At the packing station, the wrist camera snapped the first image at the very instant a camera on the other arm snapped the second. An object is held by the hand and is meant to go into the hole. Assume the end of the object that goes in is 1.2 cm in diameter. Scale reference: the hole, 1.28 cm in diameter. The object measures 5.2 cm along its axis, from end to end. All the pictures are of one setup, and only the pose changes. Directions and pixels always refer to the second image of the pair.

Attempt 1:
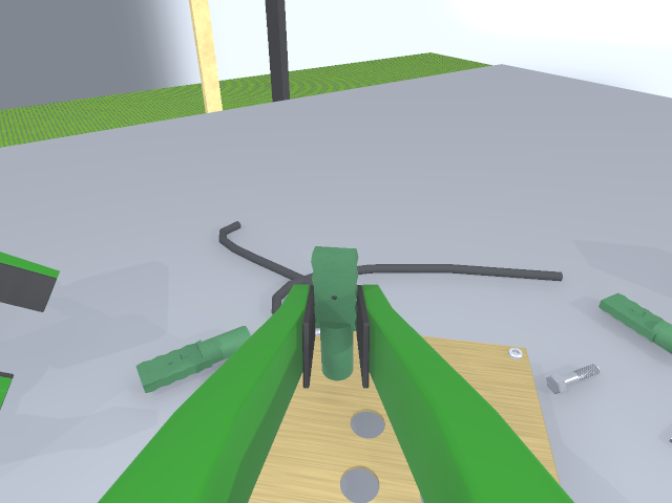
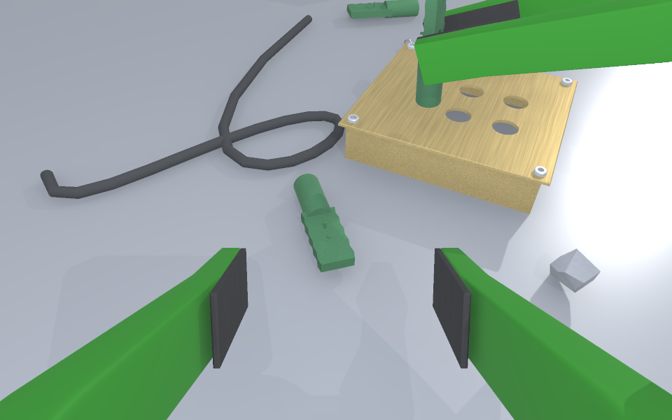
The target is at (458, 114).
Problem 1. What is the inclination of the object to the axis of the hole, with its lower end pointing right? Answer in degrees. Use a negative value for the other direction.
4

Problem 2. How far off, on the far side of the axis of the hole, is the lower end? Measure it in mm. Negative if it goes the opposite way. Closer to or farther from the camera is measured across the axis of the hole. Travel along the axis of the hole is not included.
-10.6
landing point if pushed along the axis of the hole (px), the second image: (424, 121)

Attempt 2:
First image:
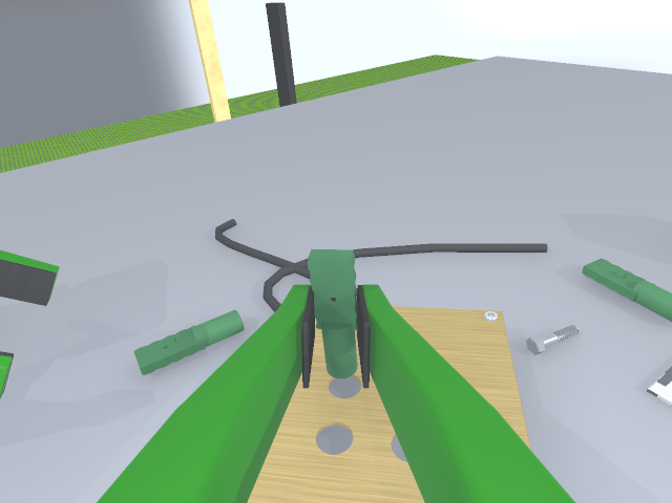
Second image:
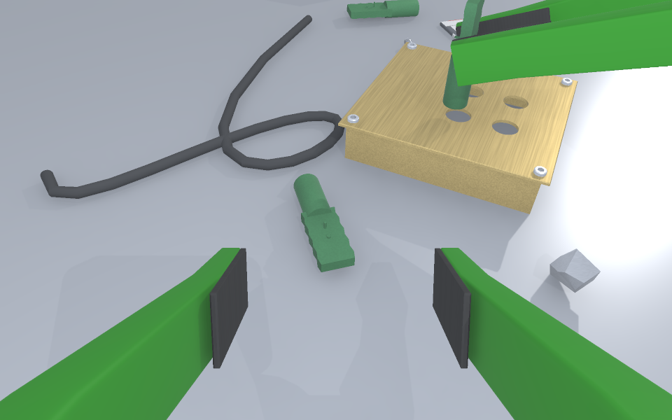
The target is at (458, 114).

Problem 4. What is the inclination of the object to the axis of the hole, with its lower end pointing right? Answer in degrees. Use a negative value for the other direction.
0
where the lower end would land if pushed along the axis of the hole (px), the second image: (452, 114)

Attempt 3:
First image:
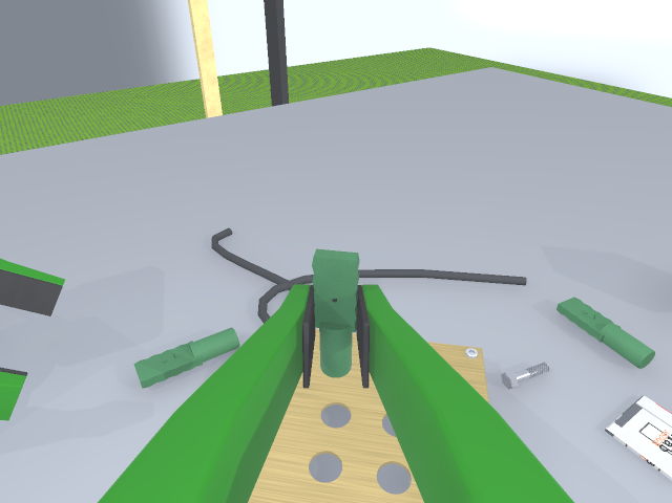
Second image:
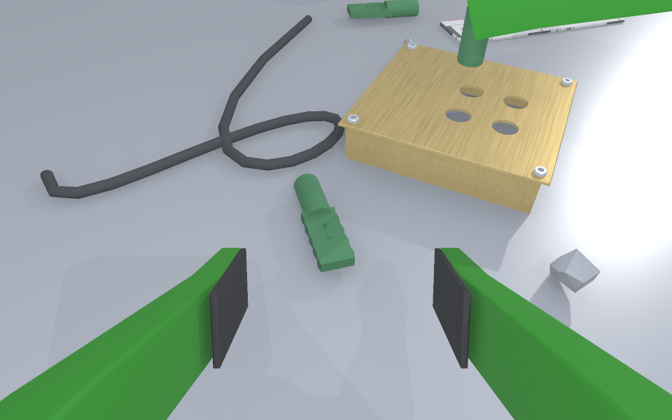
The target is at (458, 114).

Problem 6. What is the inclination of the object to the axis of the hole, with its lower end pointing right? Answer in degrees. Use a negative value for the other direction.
0

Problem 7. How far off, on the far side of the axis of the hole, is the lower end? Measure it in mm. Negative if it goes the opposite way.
0.0
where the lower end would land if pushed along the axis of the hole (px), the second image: (458, 114)
